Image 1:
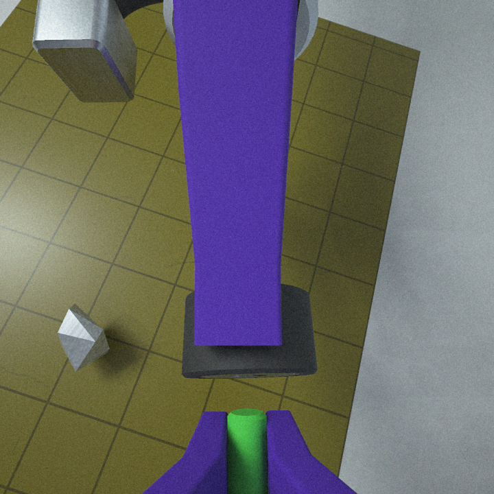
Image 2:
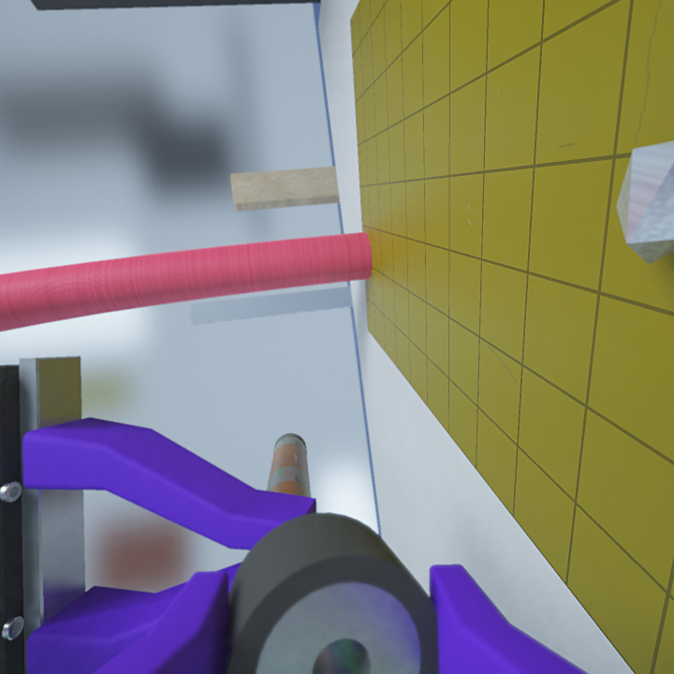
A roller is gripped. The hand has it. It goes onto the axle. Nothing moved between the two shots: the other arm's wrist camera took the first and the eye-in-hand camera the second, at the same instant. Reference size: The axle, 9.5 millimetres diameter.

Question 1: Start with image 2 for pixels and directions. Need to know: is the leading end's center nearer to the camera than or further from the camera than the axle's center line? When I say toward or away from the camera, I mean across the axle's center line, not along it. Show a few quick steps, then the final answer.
Image 2: leading end at x=316, y=599, axle at x=284, y=578
Image 1: leading end at x=249, y=375, axle at x=246, y=411
Let g be the gap along the axis, d the offset away from image 2's camera, and s the offset to the right in image 2
s ≈ 6.7 mm
In image 2 it looks 3.9 mm out along the axis: 0.47 g + 0.88 d - 0.06 s = 3.9
In image 1 it looks 8.7 mm out along the axis: 0.98 g + 0.2 s = 8.7
Solving: g = 7.5 mm, d = 0.9 mm
Answer: further
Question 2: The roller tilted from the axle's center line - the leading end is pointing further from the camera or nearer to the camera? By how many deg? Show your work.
Leading end at x=316, y=599
20 mm back along its center line: x=340, y=666
If it were straight, that would be at x=322, y=671
The difference has a component of 2.0 px nearer to the camera
At about 6.2 px/mm, that's 2.0 / 6.2 = 0.3 mm
Its back end leans asin(0.3 / 20) = 1° that way, so its leading end points further from the camera
Answer: 1° further
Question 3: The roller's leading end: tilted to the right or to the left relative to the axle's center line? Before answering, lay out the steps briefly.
Leading end at x=316, y=599
20 mm back along its center line: x=340, y=666
If it were straight, that would be at x=322, y=671
The difference has a component of 18.2 px to the right
At about 6.15 px/mm, that's 18.2 / 6.15 = 3.0 mm
Its back end leans asin(3.0 / 20) = 9° that way, so its leading end points to the left
Answer: left
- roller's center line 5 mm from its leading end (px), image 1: x=249, y=356
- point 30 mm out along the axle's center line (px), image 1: x=245, y=289
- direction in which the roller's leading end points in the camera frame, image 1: [0.03, 0.91, -0.41]
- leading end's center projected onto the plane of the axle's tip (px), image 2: x=315, y=580
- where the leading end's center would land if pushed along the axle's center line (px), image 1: x=250, y=406
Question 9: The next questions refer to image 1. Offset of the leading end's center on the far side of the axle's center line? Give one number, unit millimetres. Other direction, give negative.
6.7
